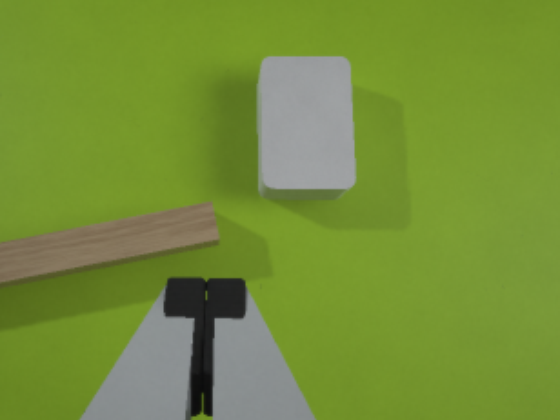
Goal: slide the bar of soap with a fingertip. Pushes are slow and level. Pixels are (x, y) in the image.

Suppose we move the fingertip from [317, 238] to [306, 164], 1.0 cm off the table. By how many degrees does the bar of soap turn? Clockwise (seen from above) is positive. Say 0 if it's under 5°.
0

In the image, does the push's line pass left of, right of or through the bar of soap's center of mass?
Through it

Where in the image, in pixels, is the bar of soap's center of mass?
[303, 129]
